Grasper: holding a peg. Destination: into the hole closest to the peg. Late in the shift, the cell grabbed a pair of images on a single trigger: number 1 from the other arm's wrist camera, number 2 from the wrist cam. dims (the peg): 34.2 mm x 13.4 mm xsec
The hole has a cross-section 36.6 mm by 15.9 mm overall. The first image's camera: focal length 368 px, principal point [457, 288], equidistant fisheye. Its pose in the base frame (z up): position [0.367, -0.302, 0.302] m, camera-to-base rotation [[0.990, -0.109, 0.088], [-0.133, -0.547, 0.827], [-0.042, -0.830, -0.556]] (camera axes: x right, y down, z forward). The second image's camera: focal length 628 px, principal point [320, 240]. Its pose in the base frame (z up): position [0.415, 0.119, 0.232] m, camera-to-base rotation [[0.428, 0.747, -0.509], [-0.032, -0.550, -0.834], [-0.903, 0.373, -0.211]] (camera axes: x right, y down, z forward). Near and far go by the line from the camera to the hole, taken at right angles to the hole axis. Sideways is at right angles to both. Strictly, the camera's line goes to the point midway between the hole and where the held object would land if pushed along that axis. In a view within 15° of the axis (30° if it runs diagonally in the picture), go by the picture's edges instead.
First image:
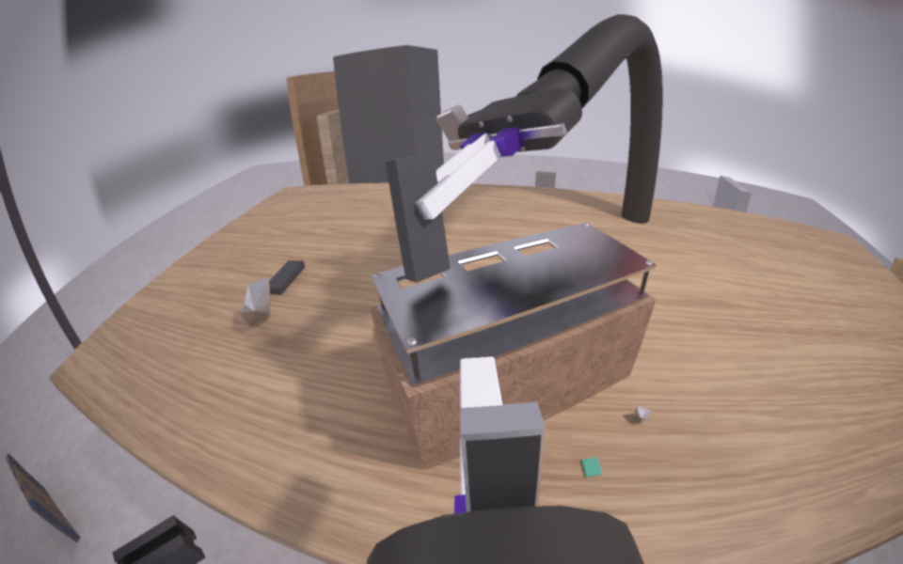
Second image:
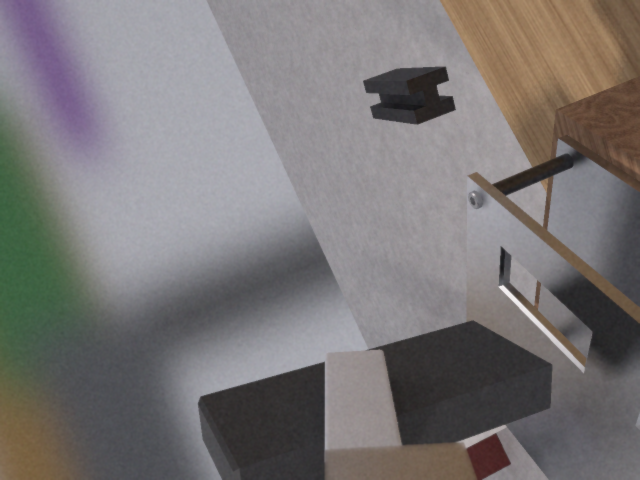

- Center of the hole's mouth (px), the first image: [420, 277]
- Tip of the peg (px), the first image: [428, 275]
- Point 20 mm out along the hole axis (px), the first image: [418, 255]
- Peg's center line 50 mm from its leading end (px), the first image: [418, 211]
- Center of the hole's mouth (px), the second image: [540, 306]
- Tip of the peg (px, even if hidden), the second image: [512, 360]
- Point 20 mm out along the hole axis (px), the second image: [481, 334]
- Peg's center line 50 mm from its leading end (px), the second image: [364, 406]
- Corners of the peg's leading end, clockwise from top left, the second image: [478, 324], [552, 365], [550, 401], [478, 355]
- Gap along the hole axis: 10.1 mm
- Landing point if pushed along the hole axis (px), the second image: [540, 346]
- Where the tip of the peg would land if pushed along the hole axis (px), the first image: [429, 286]
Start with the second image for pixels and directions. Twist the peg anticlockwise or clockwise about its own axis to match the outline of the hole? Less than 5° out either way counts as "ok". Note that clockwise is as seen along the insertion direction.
Clockwise
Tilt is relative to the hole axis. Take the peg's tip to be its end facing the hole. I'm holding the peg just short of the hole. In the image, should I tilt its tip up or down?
Up
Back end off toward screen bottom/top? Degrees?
Toward screen top, 7°
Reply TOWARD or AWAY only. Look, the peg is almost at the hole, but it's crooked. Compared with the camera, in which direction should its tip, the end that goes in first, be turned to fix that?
TOWARD
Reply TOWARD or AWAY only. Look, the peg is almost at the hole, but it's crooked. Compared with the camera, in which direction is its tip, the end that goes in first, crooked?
AWAY
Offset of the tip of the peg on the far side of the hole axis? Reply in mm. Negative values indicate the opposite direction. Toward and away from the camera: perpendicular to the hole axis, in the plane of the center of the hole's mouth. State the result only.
+12.5
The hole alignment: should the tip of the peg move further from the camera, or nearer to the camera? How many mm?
Nearer, 12.5 mm
